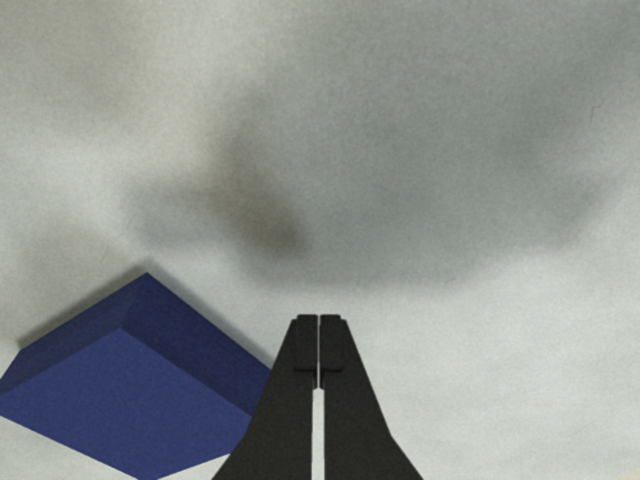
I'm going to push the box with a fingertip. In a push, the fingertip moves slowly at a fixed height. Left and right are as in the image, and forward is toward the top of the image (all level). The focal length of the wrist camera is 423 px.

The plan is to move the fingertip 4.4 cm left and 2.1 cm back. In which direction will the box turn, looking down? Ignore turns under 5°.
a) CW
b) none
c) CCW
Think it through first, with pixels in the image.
The push goes from (318, 324) to (169, 370).
In the image, it goes mostly left.
The center of mass is at (146, 392). Projected to the push's height, it's at (142, 405).
The push's line passes above the center of mass.
Pushing left, above the center of mass, turns it counterclockwise.
Answer: c

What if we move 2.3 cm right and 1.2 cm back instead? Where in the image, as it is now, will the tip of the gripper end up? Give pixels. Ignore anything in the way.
(399, 352)

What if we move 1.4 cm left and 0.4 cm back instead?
(269, 334)

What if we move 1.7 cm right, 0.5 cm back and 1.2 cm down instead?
(377, 305)

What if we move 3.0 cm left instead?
(205, 324)

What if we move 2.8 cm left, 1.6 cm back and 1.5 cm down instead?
(229, 321)

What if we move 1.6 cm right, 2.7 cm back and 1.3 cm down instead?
(369, 348)
